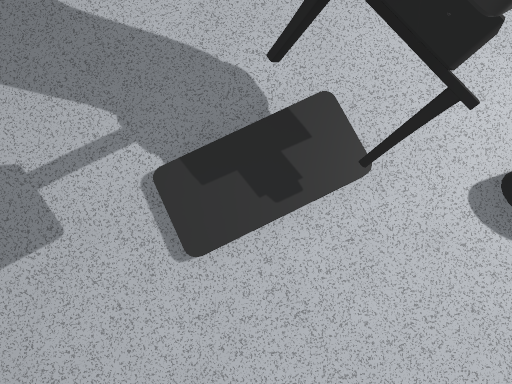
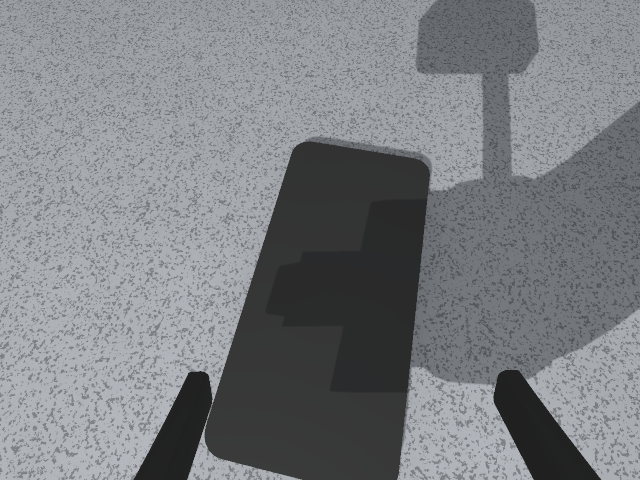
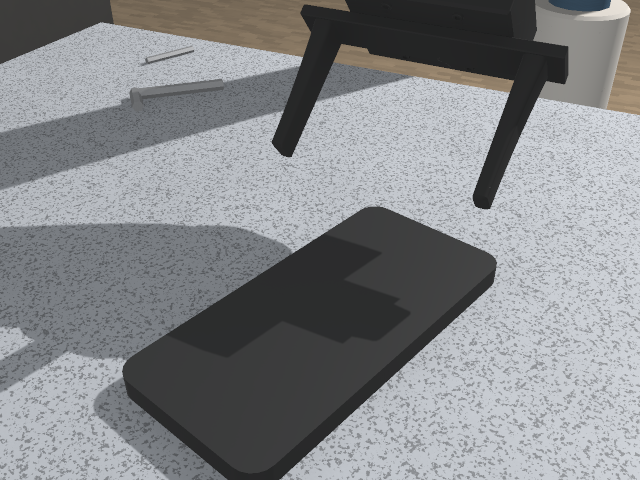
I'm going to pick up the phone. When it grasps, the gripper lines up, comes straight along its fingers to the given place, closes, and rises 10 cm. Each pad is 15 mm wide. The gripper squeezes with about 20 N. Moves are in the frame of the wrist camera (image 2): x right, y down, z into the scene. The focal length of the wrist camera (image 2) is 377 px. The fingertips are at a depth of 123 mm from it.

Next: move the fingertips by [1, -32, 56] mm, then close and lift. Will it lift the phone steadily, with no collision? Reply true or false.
false
